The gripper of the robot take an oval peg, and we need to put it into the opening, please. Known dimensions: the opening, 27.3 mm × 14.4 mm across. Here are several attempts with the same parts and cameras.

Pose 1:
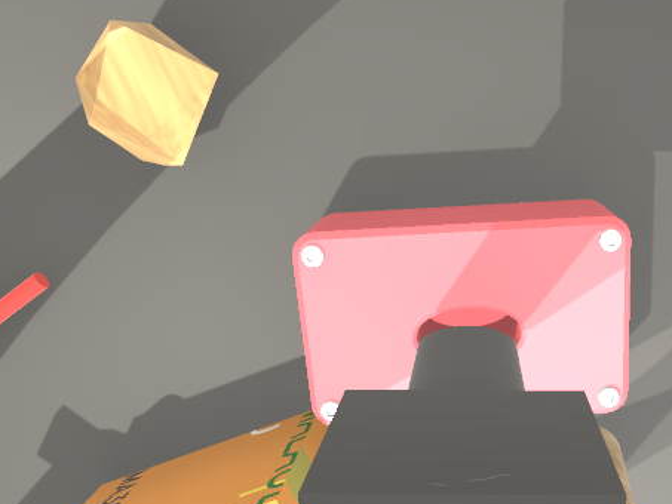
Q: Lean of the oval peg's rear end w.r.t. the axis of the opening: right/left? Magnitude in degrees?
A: 0°
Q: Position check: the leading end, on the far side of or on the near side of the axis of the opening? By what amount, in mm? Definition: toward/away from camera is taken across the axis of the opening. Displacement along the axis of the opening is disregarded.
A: 1 mm to the near side
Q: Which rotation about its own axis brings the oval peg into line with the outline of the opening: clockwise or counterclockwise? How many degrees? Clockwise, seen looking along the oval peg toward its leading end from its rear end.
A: 3° counterclockwise
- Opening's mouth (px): (469, 336)
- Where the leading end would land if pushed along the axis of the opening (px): (467, 333)
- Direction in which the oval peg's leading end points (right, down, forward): [0.01, -0.34, 0.94]
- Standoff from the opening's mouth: 13 mm

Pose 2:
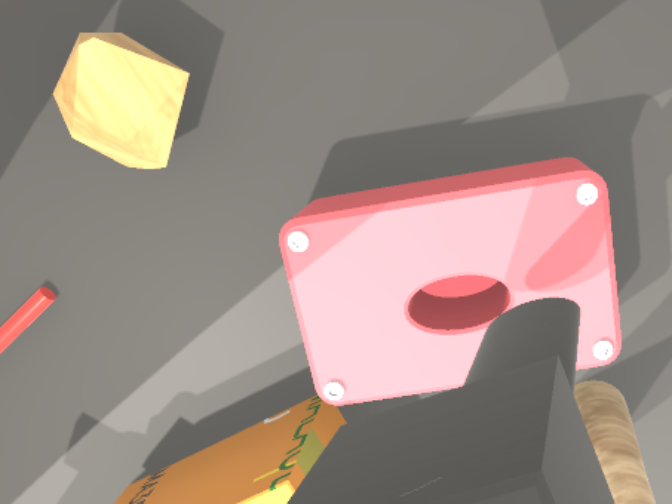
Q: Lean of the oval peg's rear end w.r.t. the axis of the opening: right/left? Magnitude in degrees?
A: 9° left
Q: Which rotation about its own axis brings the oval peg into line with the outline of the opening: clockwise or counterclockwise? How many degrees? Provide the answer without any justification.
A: 13° clockwise
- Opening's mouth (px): (459, 304)
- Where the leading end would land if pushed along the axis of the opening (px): (525, 300)
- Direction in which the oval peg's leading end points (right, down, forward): [0.16, -0.40, 0.90]
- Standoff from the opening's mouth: 21 mm

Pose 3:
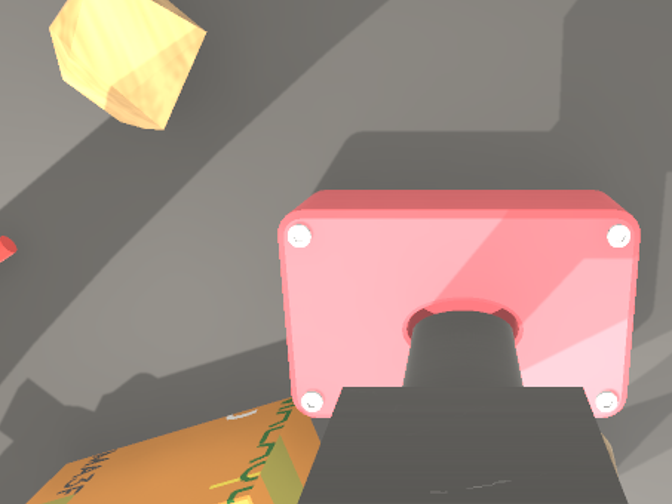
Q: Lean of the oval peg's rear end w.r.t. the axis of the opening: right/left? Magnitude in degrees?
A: 0°
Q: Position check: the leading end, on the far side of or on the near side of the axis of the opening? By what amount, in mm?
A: 0 mm
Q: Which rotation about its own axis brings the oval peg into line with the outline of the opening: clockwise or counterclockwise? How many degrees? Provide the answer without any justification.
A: 0°
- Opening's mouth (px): (462, 330)
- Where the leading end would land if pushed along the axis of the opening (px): (462, 330)
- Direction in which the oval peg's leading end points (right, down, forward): [0.00, -0.38, 0.93]
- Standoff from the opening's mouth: 2 mm

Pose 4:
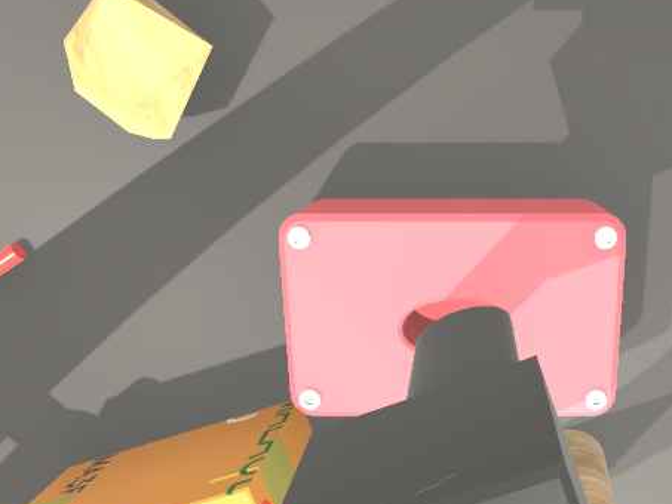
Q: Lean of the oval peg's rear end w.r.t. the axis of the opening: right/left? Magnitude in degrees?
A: 0°
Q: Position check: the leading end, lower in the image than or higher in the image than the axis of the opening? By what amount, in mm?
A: 1 mm higher
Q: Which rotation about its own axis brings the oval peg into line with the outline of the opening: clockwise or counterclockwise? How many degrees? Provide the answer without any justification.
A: 20° clockwise
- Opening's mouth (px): (456, 329)
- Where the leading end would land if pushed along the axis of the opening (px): (463, 323)
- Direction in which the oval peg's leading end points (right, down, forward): [0.00, -0.38, 0.93]
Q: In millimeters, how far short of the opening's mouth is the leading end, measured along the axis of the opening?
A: Unclear from nearly end-on: about 0 to 11 mm. A look from the side would settle it.

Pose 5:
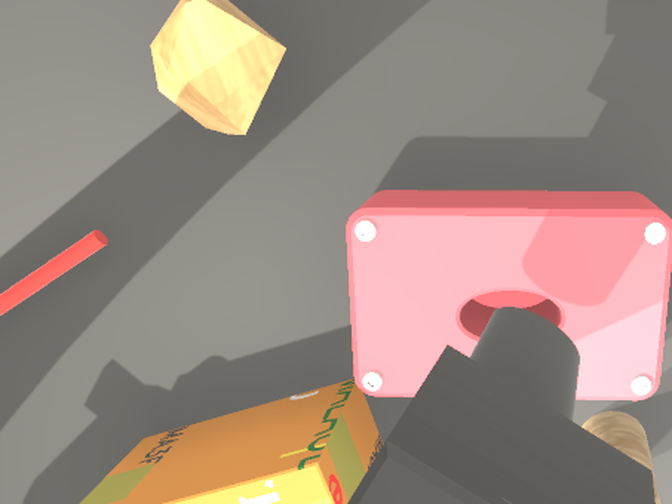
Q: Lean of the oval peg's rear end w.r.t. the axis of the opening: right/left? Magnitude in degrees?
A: 7° left
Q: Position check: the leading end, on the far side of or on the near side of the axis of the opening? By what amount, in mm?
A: 1 mm to the near side
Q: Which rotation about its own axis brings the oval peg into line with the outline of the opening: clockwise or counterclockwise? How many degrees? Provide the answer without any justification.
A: 30° counterclockwise
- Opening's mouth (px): (510, 317)
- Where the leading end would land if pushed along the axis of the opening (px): (532, 312)
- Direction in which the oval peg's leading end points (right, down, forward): [0.17, -0.36, 0.92]
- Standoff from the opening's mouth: 23 mm

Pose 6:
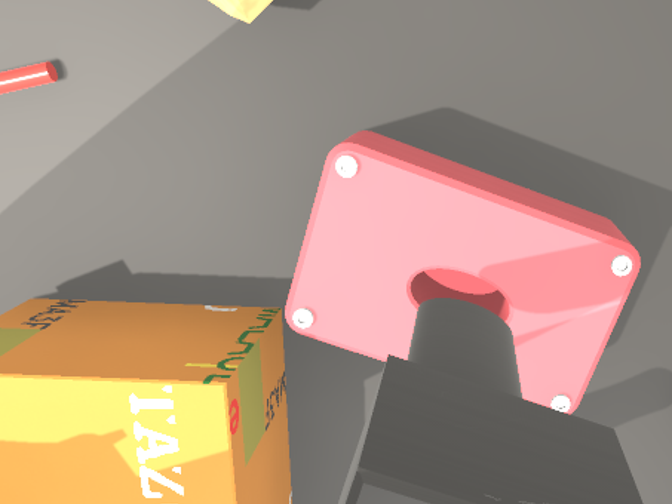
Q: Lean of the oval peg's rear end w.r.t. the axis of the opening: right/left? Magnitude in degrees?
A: 0°
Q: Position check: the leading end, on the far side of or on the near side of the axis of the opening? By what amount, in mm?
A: 0 mm
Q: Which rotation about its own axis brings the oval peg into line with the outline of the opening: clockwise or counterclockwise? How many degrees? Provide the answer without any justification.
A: 0°
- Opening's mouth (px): (460, 300)
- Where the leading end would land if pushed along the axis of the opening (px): (465, 299)
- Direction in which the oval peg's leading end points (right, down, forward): [0.01, -0.40, 0.92]
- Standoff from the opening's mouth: 21 mm

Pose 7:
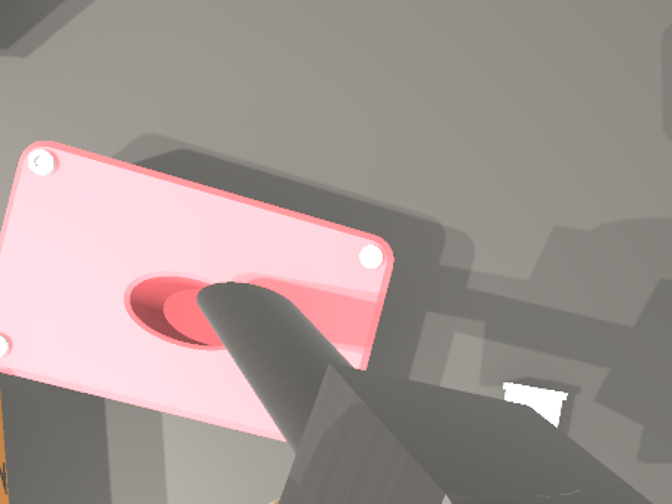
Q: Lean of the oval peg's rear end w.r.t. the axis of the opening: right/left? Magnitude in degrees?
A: 20° right
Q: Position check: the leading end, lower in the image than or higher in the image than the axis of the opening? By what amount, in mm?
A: 0 mm
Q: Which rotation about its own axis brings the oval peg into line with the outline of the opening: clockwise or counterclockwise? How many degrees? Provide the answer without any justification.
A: 1° counterclockwise
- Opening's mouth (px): (190, 311)
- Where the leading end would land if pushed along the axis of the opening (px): (253, 310)
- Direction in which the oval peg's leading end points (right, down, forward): [-0.47, -0.42, 0.78]
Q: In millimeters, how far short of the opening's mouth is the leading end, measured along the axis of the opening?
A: Unclear from nearly end-on: about 0 to 8 mm. A look from the side would settle it.

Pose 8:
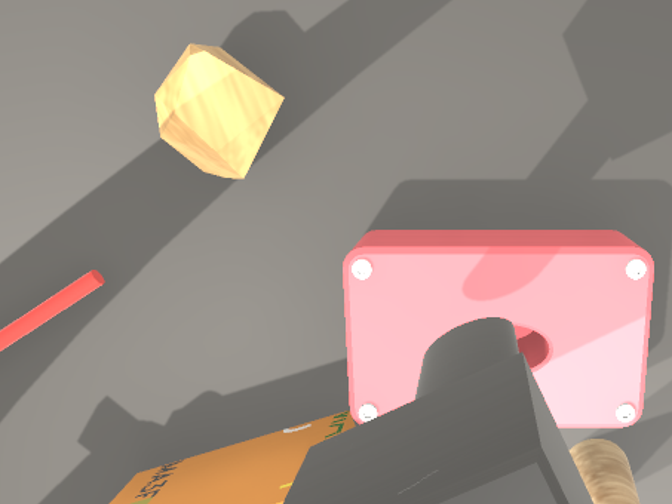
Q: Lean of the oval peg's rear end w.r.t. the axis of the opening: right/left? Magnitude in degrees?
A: 1° left
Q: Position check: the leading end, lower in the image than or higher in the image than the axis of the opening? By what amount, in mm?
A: 9 mm higher
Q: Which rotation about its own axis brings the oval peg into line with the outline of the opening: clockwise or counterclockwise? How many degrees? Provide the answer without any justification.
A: 26° clockwise
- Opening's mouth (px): (500, 350)
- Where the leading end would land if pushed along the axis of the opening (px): (467, 317)
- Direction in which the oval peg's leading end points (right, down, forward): [0.01, -0.35, 0.94]
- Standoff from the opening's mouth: 29 mm
